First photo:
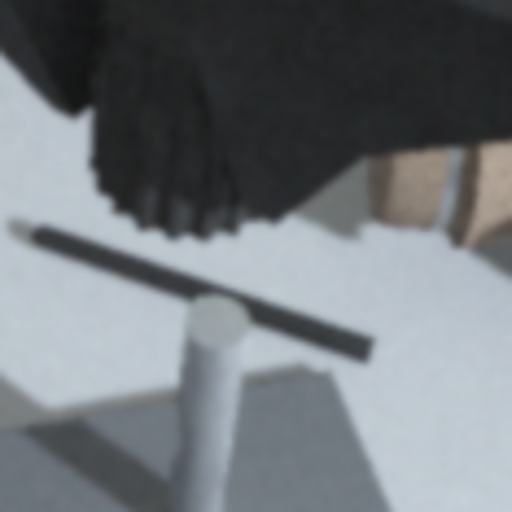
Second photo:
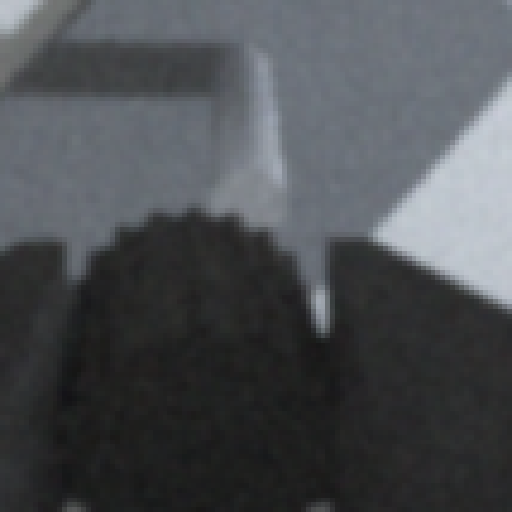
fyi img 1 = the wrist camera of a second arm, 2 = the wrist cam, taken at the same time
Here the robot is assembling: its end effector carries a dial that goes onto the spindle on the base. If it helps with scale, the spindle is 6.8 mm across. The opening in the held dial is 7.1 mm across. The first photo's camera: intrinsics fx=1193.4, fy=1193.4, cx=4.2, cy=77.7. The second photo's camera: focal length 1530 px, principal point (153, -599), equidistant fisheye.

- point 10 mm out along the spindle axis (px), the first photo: (224, 263)
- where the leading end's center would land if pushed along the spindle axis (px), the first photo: (173, 304)
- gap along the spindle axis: 22.0 mm
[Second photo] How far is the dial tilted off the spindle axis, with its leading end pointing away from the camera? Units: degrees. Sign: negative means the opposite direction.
0
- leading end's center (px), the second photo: (190, 314)
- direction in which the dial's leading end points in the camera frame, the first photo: [0.01, 0.71, 0.71]
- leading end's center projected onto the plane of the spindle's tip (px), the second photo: (193, 214)
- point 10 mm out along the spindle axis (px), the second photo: (251, 244)
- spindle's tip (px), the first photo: (217, 321)
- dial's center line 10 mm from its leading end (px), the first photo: (195, 91)
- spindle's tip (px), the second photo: (248, 203)
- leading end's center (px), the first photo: (185, 165)
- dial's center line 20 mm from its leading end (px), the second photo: (200, 438)
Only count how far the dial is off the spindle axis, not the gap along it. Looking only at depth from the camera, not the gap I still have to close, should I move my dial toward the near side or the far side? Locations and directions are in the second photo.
Toward the near side.
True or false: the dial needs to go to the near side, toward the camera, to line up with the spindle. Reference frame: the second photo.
True
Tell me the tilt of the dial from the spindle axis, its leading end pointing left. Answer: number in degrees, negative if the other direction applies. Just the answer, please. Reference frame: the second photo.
+2
